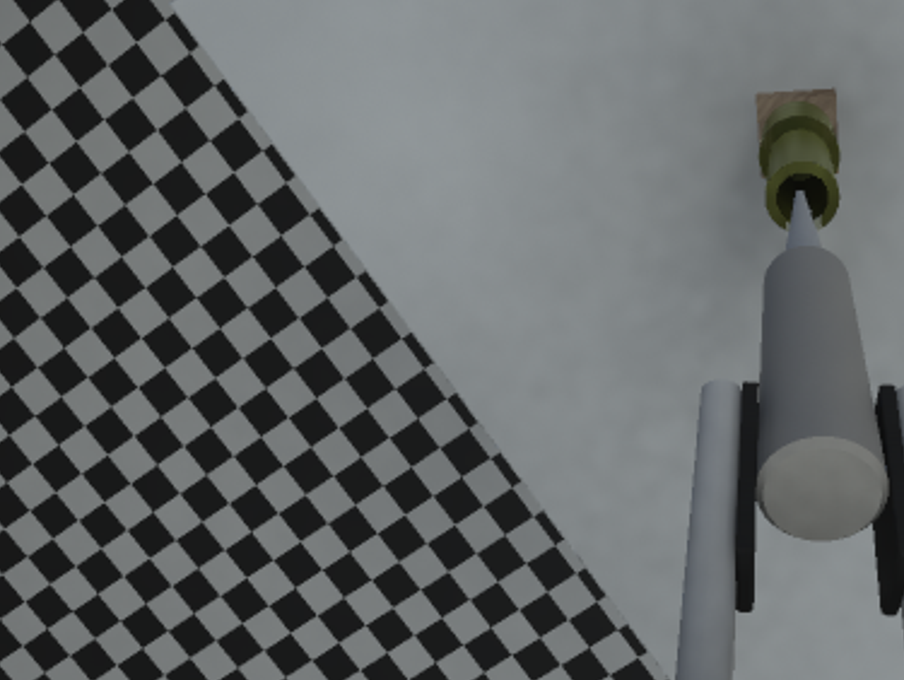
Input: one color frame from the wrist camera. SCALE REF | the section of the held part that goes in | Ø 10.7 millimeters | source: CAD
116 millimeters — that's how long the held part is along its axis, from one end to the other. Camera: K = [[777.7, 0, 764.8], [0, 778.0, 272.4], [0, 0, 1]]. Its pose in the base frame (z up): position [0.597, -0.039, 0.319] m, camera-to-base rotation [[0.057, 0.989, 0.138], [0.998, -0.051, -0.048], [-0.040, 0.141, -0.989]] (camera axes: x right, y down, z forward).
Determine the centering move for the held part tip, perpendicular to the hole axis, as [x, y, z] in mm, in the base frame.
[3.7, 0.7, -0.7]

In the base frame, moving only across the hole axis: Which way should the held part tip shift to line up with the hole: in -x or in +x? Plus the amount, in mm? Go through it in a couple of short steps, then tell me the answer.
Move right ≈ 0.9 mm, along [0.06, 1.00, -0.01]
Move down in the image ≈ 3.8 mm, along [0.98, -0.06, -0.20]
x: 0.9 × 0.06 + 3.8 × 0.98 = 3.8 mm
Final answer: +x, 3.8 mm

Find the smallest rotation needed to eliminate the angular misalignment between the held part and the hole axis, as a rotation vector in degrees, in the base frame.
[0, -6, 0]

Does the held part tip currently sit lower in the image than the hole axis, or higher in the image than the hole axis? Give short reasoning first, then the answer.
Tip at (799, 193), hole at (802, 198)
Gap along the axis ≈ 10.8 mm
Pushed straight in, it lands at (799, 184)
Its miss has a component of 13.3 px up in the image
Scale that way ≈ 3.54 px/mm
Offset = 13.3 / 3.54 = 3.8 mm
Final answer: Higher

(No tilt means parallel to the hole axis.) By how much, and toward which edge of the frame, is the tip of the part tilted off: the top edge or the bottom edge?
6° toward the top edge

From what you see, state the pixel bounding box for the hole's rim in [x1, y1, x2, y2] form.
[776, 172, 828, 223]

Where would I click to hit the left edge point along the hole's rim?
(775, 197)

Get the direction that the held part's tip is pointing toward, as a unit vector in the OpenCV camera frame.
[0.02, -0.42, 0.91]

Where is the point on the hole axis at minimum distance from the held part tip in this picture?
(802, 207)

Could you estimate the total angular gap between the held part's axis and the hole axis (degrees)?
6°
